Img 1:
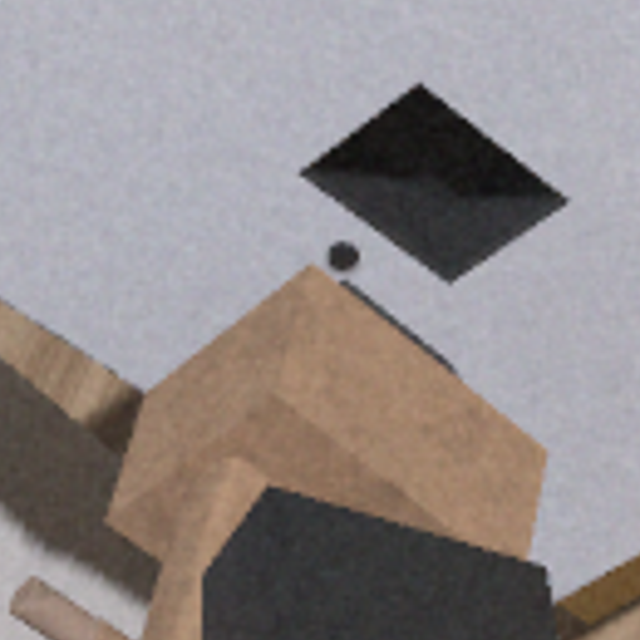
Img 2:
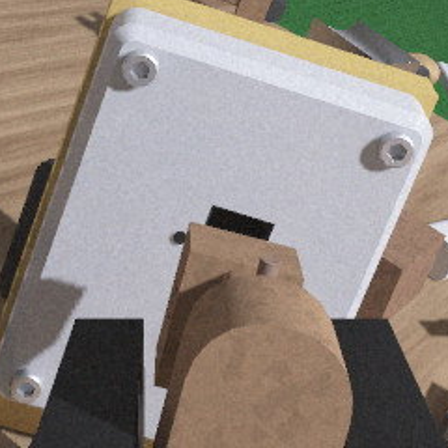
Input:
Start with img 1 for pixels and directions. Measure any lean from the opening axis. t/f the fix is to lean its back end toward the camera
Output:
false
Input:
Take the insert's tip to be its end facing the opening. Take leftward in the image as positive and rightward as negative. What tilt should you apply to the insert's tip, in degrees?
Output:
10°
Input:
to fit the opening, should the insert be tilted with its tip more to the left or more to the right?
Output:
left
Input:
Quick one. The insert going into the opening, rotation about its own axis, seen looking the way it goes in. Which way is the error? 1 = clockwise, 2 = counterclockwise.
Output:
2
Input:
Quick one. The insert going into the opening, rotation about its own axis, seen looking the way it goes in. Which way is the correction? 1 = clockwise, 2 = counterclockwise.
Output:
1
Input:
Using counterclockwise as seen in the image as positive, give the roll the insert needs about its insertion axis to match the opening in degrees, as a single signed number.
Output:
-4
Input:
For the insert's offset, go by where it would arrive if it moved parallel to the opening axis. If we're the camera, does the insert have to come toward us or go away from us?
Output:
away from us
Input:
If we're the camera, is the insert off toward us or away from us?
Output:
toward us
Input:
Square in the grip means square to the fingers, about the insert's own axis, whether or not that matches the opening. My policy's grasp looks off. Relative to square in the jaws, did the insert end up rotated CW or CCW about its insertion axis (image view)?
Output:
CW
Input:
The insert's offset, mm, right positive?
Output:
-4.3 mm
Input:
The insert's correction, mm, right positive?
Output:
4.3 mm
